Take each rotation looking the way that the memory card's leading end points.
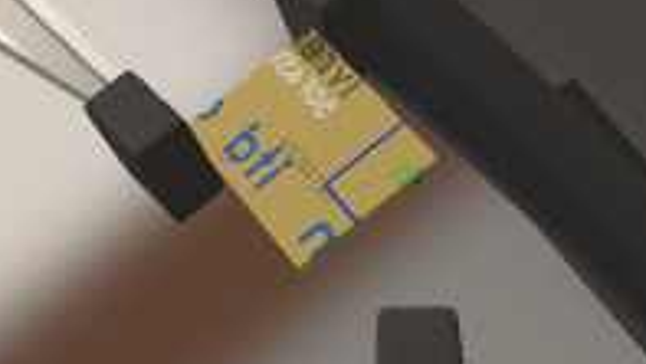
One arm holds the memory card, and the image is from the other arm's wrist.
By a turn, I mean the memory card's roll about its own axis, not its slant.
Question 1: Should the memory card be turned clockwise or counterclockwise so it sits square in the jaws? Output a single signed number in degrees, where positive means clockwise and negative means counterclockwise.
-5
